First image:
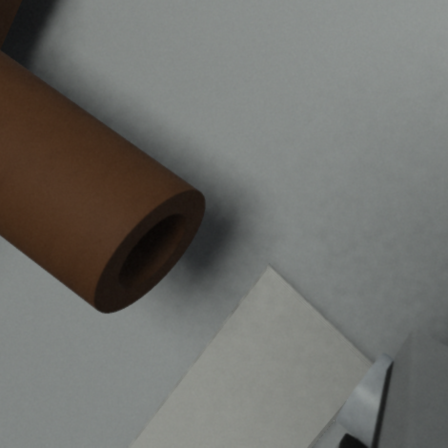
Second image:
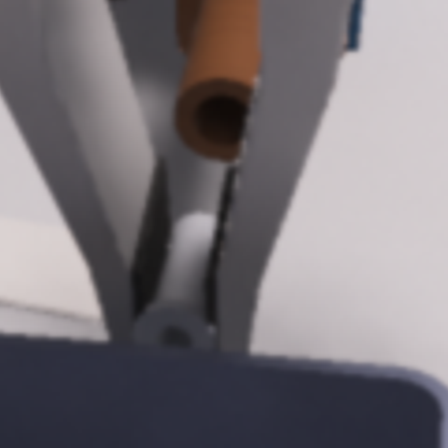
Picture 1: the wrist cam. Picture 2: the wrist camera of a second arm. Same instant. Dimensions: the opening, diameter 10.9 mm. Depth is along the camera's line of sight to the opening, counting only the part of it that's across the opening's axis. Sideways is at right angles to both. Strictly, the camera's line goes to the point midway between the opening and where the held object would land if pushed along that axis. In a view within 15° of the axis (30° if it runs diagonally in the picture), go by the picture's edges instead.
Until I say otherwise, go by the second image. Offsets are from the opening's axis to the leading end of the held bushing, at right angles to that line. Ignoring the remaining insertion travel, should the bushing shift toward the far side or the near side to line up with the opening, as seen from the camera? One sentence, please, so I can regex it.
It should shift toward the near side.
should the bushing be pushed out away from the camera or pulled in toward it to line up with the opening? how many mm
pulled in toward the camera, 2.6 mm
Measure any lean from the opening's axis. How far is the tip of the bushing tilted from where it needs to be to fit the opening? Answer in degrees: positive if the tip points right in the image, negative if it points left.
+2°
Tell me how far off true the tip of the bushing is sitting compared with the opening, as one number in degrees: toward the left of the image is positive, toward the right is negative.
-2°
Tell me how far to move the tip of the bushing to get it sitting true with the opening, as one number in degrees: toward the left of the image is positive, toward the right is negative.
2°
